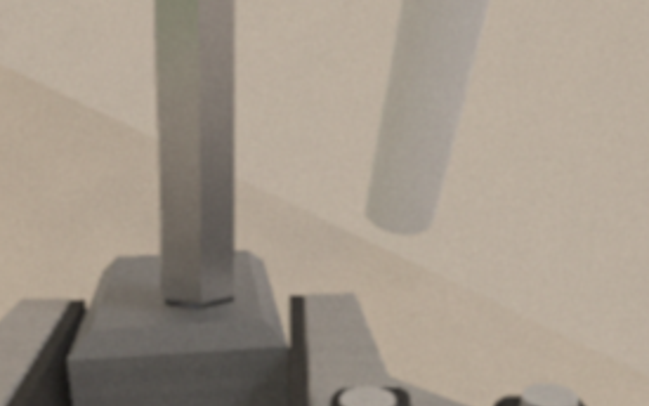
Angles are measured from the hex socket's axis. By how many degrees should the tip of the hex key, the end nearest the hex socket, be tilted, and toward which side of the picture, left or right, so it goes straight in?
3° to the right
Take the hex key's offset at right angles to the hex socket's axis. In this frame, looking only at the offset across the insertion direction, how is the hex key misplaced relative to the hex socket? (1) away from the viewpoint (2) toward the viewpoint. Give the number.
2
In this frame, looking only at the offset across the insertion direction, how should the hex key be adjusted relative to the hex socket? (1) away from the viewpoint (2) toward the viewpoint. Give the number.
1
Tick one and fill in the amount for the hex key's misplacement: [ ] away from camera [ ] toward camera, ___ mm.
Toward camera, 2.1 mm
